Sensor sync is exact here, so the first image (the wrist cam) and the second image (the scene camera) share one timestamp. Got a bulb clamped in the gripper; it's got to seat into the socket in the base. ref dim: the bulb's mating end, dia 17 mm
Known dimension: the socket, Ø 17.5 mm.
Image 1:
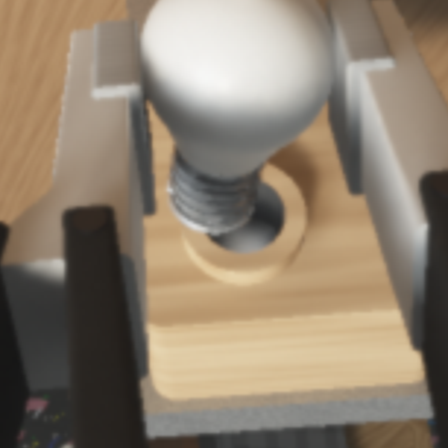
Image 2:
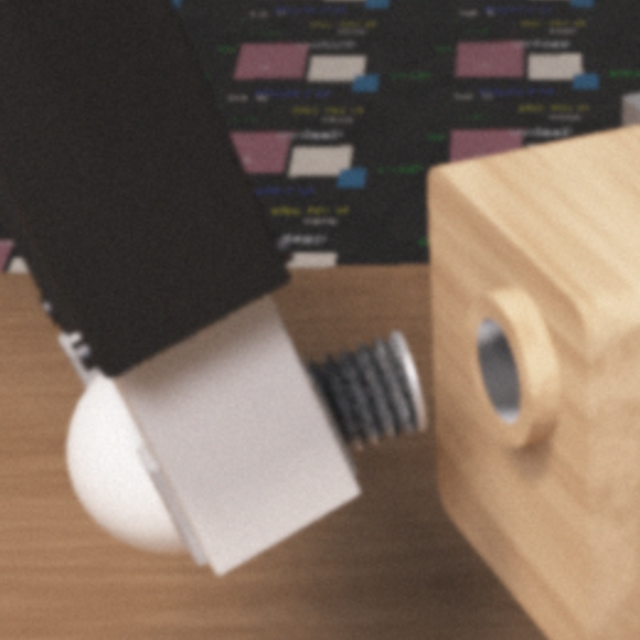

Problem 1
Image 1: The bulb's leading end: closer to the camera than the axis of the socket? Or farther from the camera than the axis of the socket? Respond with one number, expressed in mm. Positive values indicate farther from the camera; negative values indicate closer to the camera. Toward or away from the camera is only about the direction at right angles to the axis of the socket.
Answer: -6.1

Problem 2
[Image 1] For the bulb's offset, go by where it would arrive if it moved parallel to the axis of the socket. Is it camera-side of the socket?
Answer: Yes.

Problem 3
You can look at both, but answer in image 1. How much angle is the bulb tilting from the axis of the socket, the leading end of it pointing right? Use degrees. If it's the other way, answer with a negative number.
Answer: -9

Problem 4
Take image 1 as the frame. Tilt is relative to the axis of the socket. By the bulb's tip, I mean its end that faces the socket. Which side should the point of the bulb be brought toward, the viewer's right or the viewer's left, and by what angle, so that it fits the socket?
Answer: The viewer's right, 9°

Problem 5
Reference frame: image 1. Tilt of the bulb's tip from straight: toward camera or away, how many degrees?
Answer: Toward, 9°

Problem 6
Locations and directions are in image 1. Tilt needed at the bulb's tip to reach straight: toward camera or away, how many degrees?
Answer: Away, 9°

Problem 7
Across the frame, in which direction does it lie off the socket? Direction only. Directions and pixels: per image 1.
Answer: left

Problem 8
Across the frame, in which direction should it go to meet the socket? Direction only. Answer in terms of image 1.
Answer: right
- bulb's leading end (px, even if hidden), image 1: [210, 199]
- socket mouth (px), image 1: [242, 213]
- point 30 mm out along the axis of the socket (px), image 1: [239, 132]
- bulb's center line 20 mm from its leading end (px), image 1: [223, 127]
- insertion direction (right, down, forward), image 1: [0.09, 0.65, 0.76]
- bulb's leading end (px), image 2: [413, 380]
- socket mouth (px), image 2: [498, 370]
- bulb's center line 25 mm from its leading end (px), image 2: [254, 425]
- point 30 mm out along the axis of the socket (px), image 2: [322, 414]
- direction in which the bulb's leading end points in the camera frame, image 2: [0.93, -0.25, 0.28]
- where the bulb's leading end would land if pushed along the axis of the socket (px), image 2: [514, 355]
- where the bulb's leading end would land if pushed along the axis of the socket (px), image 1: [214, 242]
